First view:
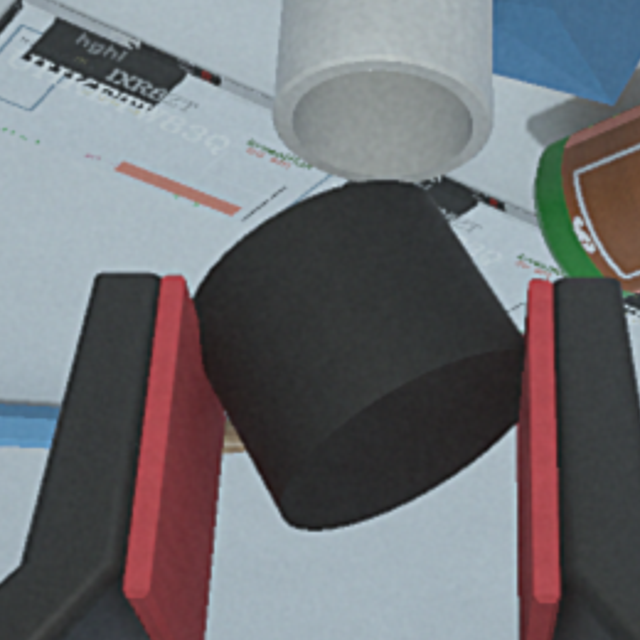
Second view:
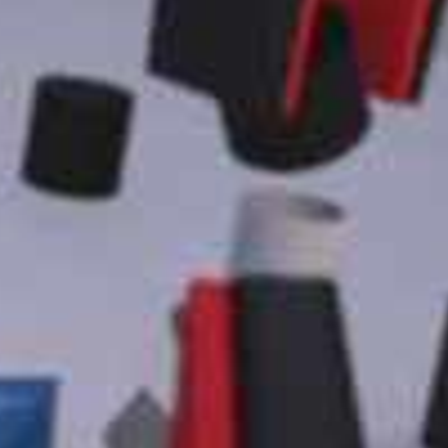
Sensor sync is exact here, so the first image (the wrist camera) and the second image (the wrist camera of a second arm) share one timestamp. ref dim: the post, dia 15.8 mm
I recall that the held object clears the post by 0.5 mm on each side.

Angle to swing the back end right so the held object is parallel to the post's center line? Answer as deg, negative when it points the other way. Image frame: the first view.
-30
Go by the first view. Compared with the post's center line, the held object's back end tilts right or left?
Right
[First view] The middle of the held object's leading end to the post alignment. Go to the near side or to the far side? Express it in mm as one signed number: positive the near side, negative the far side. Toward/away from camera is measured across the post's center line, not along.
6.6
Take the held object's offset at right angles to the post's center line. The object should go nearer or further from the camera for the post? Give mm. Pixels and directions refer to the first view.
Nearer, 6.6 mm.
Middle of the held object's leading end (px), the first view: (312, 272)
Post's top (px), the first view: (382, 126)
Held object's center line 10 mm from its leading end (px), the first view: (377, 381)
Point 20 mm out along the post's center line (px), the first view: (372, 377)
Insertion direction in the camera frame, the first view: [0.01, -0.86, 0.52]
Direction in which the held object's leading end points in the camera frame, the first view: [-0.49, -0.75, 0.44]
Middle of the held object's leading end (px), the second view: (298, 129)
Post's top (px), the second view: (296, 205)
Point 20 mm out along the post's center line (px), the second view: (325, 64)
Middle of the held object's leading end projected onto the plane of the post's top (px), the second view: (286, 188)
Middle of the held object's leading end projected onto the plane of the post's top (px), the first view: (318, 173)
